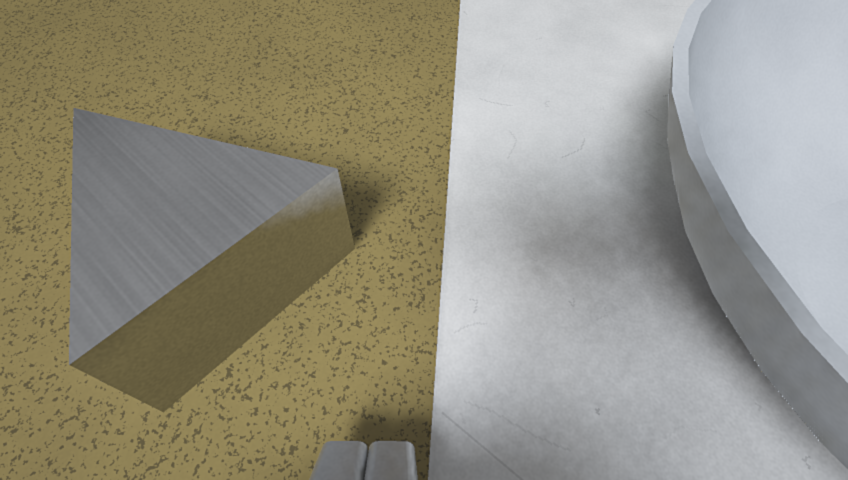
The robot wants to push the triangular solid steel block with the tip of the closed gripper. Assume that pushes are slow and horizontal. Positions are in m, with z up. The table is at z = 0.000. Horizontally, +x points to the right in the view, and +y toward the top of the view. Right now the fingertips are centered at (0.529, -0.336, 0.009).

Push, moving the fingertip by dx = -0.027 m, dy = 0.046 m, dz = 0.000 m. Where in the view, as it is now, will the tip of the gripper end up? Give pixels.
(276, 261)

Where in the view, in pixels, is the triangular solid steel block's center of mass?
(196, 239)

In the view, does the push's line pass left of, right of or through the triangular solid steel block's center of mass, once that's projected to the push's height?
Right of it

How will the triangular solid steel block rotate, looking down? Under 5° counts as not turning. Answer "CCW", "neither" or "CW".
CCW

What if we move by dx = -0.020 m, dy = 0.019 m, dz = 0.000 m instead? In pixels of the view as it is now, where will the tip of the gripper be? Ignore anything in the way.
(286, 363)

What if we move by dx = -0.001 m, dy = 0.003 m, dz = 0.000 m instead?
(364, 444)
